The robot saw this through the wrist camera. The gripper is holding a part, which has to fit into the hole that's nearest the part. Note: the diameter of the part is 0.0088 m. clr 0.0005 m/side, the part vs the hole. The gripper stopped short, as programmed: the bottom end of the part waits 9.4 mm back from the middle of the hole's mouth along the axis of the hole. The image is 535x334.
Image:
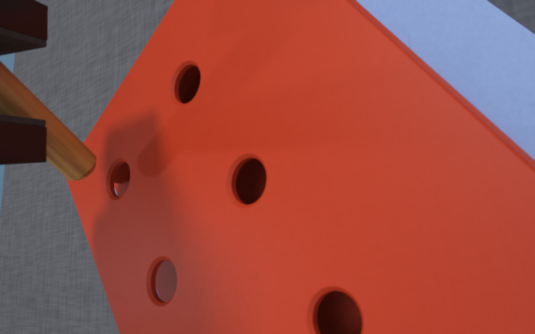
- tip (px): (86, 171)
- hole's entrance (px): (117, 179)
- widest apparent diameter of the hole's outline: 37 px
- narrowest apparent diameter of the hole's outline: 20 px
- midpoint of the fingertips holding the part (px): (12, 88)
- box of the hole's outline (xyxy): [107, 160, 128, 197]
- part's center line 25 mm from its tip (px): (8, 97)
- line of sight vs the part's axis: 69°
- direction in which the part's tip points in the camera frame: [0.50, 0.67, 0.55]
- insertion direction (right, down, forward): [0.65, 0.16, 0.74]
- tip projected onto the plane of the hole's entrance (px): (119, 177)
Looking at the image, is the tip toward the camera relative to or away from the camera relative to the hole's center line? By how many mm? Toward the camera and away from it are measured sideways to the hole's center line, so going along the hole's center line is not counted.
toward, 0.5 mm
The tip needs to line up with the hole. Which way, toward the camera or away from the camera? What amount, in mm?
away, 0.5 mm
